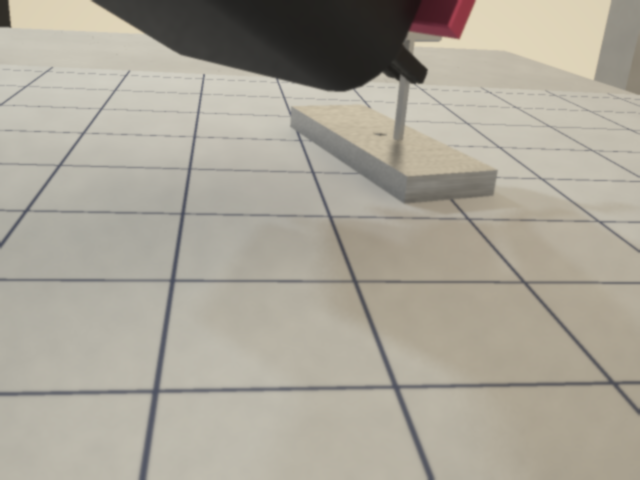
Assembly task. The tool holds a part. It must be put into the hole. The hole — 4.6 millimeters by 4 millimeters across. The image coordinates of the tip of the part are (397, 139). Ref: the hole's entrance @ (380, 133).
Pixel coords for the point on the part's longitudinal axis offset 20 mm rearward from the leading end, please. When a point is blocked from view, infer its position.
(404, 80)

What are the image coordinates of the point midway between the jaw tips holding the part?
(409, 75)

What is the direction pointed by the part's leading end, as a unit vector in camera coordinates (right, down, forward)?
[-0.07, 0.92, 0.38]

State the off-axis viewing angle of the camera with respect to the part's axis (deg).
76

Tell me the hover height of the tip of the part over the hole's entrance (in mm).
0.7

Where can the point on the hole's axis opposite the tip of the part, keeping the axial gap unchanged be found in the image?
(380, 131)

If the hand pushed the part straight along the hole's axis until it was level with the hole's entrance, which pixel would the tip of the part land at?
(397, 141)

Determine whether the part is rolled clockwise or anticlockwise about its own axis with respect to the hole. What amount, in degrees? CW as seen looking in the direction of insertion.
Hard to tell from this view: somewhere between 8° clockwise and 34° anticlockwise. I'd look again from closer, or from another side.

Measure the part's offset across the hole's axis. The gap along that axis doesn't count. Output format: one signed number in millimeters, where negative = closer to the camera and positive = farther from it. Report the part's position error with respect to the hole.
-8.1

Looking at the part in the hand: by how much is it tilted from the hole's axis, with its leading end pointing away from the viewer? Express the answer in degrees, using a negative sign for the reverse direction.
0
